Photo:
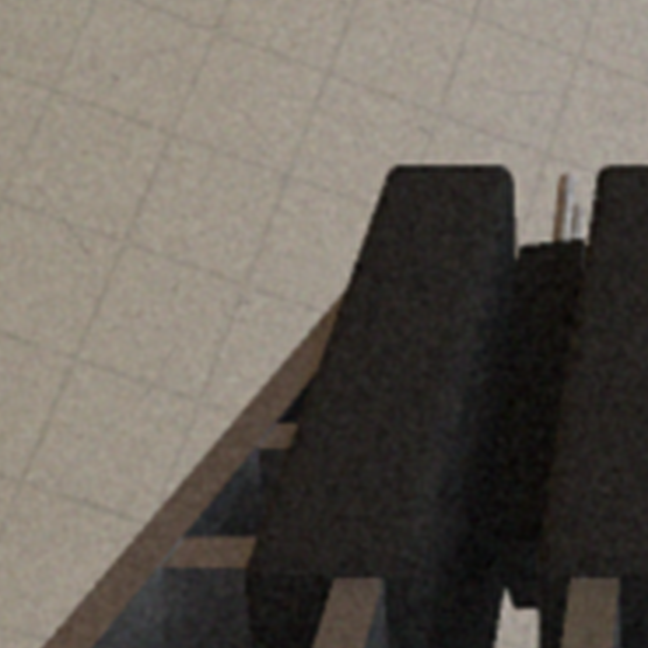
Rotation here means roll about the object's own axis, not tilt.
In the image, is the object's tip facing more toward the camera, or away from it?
Away

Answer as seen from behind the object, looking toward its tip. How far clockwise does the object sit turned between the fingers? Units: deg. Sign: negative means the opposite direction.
-9
